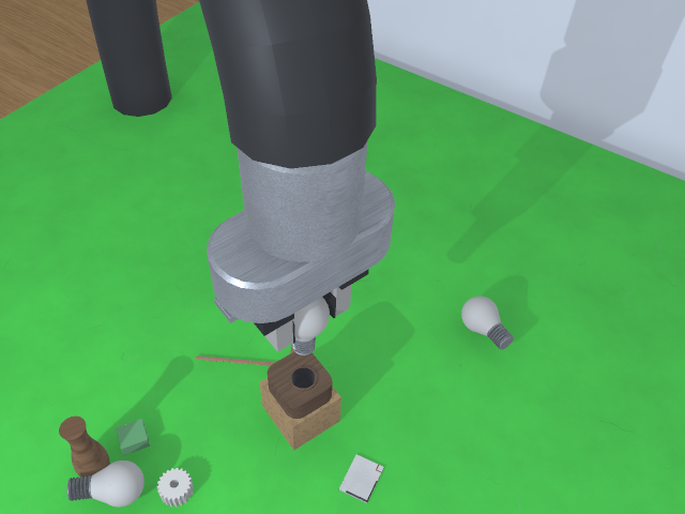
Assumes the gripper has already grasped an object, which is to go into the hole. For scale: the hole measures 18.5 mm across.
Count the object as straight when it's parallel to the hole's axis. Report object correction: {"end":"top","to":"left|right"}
{"end":"top","to":"left"}

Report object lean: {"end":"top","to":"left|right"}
{"end":"top","to":"right"}

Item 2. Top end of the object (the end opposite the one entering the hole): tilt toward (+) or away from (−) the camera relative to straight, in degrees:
-2°

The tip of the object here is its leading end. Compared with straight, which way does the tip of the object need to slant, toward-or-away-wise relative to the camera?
Away from the camera

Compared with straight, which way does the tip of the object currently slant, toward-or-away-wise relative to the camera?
Toward the camera
